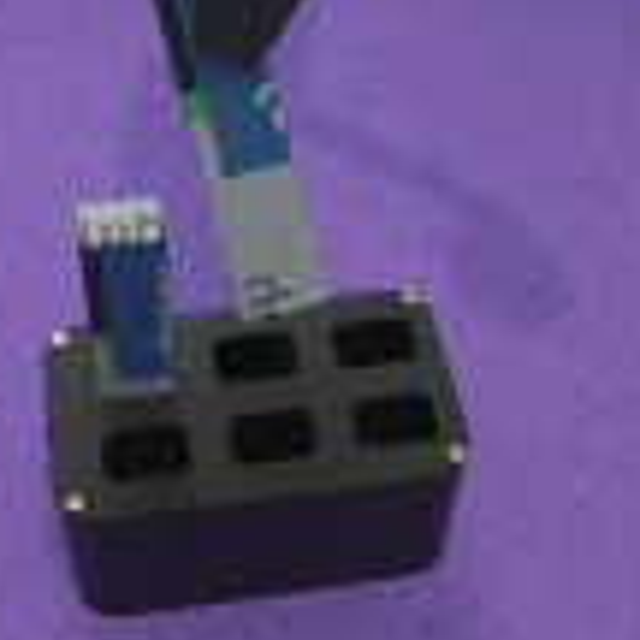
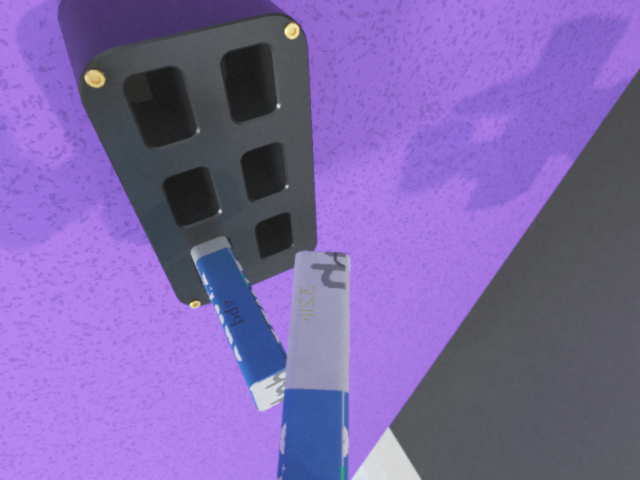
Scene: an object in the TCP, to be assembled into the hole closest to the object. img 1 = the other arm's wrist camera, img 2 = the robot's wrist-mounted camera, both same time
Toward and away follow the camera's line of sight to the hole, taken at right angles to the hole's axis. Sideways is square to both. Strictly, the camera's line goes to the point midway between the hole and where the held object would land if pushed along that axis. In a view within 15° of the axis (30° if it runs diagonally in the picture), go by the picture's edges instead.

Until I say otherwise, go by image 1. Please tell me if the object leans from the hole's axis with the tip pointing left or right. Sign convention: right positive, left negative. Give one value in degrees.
15
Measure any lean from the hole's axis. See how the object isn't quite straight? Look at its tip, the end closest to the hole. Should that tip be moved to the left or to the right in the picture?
Left
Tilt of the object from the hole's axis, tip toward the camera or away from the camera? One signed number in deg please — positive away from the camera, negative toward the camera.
-29
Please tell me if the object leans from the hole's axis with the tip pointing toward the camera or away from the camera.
toward
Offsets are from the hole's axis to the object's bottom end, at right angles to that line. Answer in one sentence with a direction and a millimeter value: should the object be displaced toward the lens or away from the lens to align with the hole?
It should be displaced 4.0 mm toward the lens.
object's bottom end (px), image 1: (281, 303)
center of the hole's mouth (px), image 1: (271, 435)
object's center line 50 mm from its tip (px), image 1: (229, 100)
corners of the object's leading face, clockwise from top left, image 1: (235, 304), (321, 281), (329, 302), (240, 325)
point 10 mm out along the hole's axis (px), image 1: (272, 413)
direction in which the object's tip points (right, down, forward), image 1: [0.23, 0.90, 0.37]
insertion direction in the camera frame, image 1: [-0.03, 0.63, 0.78]
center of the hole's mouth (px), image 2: (265, 173)
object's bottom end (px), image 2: (322, 269)
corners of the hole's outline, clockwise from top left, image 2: (240, 154), (282, 141), (288, 190), (250, 203)
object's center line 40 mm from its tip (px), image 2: (315, 424)
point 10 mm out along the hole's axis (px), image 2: (277, 190)
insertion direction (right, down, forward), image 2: [-0.47, -0.65, 0.60]
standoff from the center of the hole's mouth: 49.3 mm
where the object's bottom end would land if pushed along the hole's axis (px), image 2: (255, 172)
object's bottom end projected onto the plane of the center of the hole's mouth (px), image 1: (277, 422)
